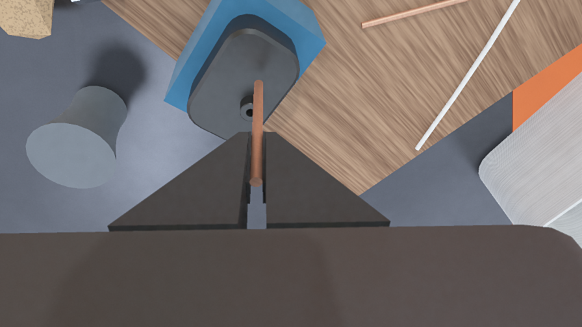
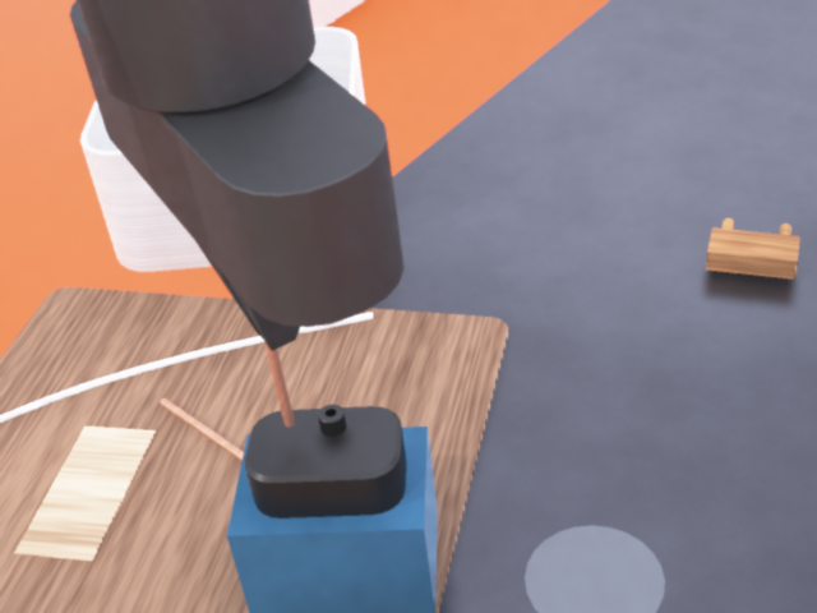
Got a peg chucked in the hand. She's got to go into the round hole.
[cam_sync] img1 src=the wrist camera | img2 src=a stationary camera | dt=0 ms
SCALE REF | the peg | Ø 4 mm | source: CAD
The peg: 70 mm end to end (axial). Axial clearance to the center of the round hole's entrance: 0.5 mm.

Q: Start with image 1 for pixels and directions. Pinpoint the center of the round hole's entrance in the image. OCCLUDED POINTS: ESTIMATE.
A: (250, 112)
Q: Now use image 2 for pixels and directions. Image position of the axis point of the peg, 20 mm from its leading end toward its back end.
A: (280, 386)
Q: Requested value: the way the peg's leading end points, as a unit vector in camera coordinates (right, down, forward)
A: [0.10, 0.75, 0.65]
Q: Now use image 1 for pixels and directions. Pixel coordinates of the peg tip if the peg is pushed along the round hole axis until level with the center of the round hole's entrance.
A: (258, 83)
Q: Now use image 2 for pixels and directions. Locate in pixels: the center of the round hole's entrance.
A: (330, 412)
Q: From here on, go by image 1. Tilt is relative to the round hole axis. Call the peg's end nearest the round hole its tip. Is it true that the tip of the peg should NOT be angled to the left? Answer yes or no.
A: no
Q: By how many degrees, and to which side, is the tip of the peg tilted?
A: 2.0° to the right
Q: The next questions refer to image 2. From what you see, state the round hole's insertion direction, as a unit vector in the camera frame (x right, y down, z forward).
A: [0.10, 0.78, 0.62]
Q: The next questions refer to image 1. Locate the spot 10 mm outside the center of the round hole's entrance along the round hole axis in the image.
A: (250, 124)
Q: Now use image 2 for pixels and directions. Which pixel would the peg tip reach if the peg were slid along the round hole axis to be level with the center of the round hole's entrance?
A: (289, 424)
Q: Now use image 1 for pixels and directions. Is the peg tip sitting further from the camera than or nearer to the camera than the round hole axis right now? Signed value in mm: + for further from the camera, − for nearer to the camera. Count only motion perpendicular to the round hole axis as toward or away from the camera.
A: -15.6
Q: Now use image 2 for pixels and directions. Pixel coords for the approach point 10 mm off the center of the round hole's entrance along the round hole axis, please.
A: (327, 393)
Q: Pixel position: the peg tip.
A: (289, 423)
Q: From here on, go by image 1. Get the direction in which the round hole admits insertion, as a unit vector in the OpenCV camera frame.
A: [-0.09, -0.62, 0.78]
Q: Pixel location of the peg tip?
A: (258, 83)
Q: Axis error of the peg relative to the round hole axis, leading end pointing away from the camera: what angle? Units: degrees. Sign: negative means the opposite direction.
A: 1.5
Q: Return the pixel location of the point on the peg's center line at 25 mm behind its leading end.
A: (258, 110)
